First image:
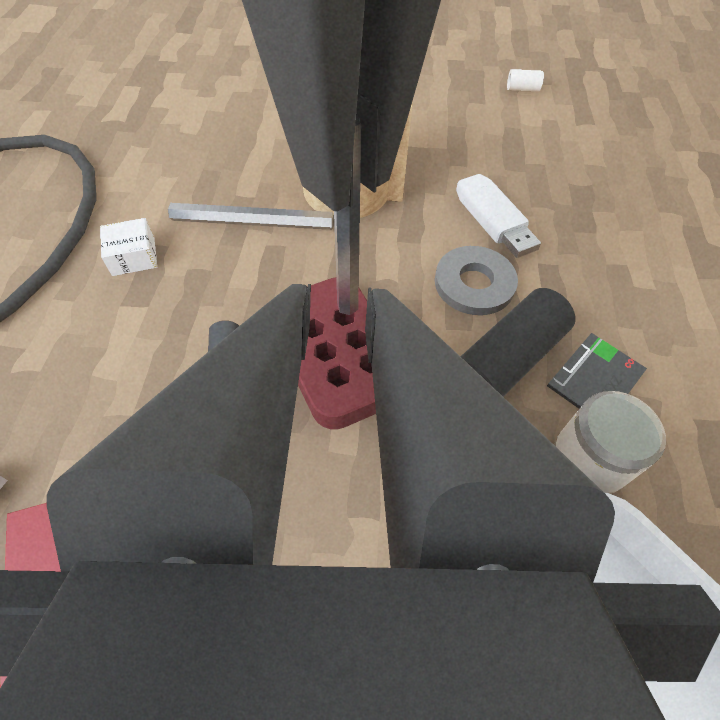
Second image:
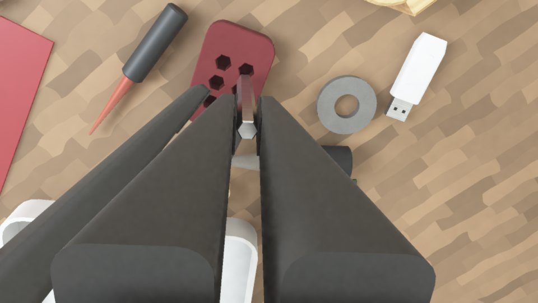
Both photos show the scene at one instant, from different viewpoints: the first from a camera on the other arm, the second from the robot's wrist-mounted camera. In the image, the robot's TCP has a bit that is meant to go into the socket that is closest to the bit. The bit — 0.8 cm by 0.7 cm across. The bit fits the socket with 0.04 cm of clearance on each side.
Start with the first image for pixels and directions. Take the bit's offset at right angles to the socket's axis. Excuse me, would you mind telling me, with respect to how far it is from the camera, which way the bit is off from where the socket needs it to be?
Too near the camera
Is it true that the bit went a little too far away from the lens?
No
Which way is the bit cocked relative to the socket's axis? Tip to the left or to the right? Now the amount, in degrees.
0 degrees
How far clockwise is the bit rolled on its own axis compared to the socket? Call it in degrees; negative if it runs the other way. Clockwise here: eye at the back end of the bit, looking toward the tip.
-17
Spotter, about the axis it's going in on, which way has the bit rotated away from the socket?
Counterclockwise
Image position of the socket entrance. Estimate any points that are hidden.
(344, 316)
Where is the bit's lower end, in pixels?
(347, 307)
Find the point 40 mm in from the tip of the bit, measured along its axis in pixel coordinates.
(346, 222)
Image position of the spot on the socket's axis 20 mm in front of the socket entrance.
(343, 281)
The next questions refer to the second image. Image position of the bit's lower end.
(244, 81)
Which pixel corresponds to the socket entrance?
(246, 71)
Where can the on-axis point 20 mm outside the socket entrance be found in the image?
(246, 81)
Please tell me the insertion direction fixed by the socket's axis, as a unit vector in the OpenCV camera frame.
[-0.04, -0.41, 0.91]
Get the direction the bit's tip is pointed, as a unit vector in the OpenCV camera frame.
[-0.07, -0.39, 0.92]
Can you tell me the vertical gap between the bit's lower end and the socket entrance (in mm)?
8.7 mm
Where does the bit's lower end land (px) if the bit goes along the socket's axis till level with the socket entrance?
(244, 76)
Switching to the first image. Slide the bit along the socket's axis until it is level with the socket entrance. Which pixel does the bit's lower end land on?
(347, 321)
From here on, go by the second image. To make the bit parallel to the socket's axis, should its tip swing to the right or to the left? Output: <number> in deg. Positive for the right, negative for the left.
1
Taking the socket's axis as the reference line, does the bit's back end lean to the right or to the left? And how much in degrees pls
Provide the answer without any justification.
right, 1 degree
